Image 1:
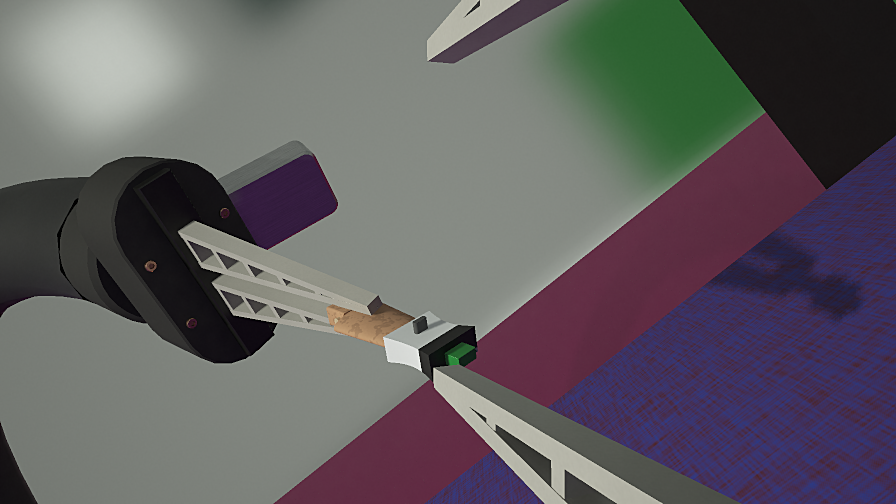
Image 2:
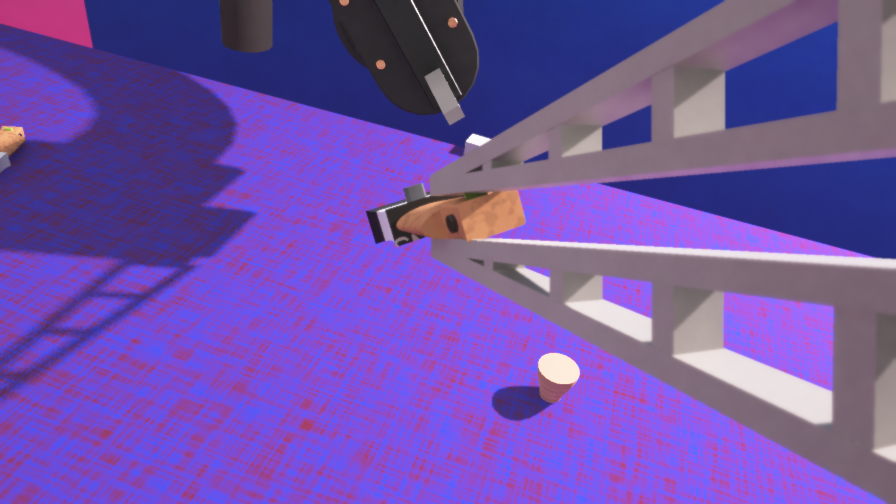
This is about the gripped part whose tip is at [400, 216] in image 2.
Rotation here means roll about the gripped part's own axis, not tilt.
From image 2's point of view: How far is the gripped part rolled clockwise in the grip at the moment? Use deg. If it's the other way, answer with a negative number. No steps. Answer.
-16
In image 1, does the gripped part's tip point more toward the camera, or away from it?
toward
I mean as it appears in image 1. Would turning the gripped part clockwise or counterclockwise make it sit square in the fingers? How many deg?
counterclockwise, 16°
